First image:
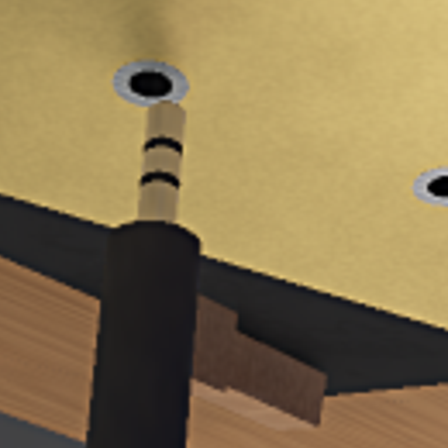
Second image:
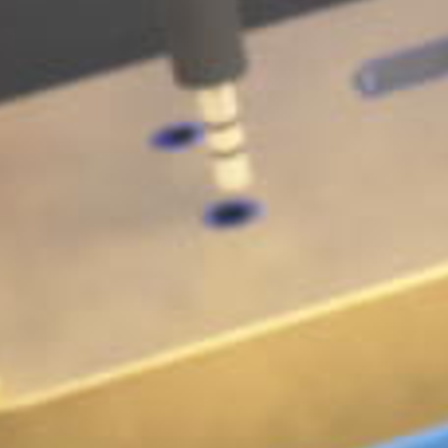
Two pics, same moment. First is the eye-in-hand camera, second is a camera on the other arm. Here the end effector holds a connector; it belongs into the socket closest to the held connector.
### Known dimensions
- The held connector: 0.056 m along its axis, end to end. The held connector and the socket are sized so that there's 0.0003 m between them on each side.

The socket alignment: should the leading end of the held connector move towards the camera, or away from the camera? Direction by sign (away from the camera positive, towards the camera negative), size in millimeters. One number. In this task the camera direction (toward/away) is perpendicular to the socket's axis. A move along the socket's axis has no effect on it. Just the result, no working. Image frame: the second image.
-1.4
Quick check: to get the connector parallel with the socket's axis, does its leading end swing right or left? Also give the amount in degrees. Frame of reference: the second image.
0 deg
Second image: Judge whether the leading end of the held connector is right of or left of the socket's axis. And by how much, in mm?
Right, 1.1 mm
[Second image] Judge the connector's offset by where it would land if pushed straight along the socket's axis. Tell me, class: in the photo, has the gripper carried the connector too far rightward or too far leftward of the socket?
It has carried it too far rightward.
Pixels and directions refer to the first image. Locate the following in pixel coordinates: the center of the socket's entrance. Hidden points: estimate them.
(150, 84)
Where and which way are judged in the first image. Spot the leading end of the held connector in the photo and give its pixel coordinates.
(167, 108)
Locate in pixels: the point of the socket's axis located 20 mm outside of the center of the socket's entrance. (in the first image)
(131, 279)
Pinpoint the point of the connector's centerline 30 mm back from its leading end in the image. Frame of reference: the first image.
(138, 413)
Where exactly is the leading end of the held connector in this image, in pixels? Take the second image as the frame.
(234, 184)
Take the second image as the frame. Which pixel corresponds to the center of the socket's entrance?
(230, 214)
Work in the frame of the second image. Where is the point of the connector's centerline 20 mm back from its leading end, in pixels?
(201, 22)
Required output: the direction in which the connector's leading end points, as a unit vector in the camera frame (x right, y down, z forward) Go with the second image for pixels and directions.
[0.16, 0.84, 0.52]
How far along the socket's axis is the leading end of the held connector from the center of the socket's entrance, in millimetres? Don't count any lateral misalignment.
2.8 mm
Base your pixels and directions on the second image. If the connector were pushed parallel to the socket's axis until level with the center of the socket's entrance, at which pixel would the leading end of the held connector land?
(238, 206)
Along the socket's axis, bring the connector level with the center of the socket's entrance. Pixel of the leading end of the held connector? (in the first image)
(169, 82)
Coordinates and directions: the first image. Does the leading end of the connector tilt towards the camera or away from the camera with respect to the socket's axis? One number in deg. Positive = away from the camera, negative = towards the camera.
0
